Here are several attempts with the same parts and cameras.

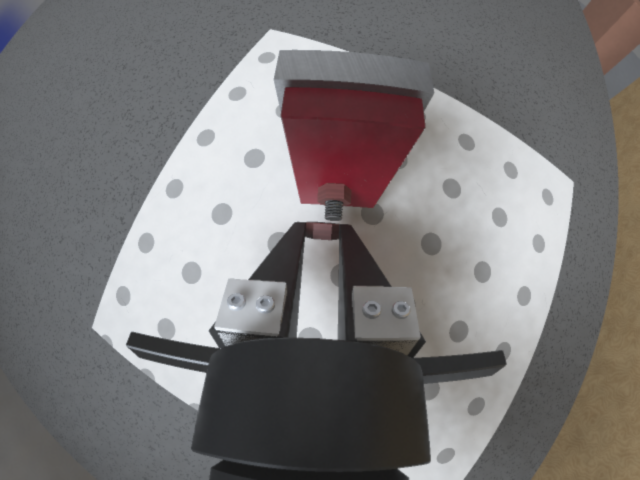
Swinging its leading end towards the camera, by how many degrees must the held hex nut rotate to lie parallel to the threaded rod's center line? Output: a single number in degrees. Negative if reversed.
-15
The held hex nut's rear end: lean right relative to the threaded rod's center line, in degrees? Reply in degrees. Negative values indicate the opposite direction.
-1
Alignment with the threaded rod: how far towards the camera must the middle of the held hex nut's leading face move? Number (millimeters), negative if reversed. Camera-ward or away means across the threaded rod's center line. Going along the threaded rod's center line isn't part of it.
0.1

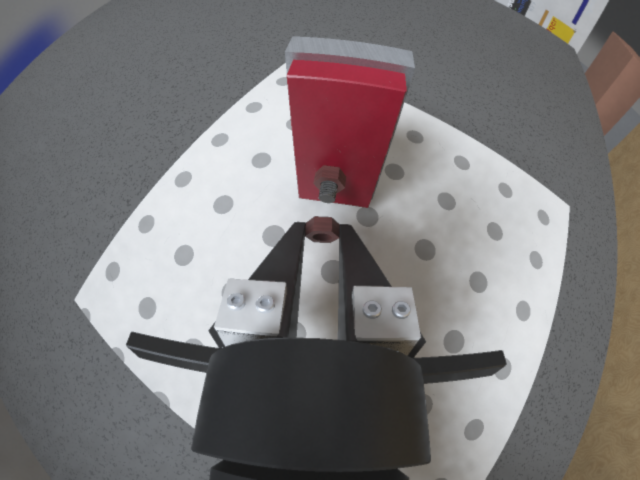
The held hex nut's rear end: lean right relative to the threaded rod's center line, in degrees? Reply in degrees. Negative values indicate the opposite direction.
6
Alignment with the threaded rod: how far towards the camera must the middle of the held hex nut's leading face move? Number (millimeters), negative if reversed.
0.0

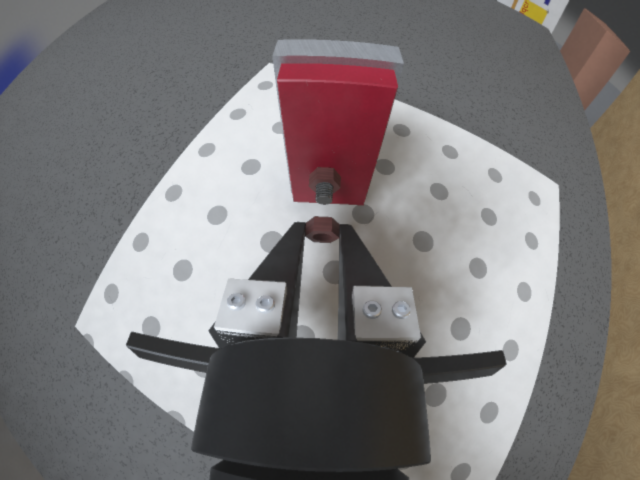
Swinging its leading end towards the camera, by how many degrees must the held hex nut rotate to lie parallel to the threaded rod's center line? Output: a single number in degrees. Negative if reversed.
0
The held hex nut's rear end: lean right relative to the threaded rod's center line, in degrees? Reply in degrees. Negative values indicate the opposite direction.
0
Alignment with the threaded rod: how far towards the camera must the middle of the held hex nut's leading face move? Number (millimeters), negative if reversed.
0.0
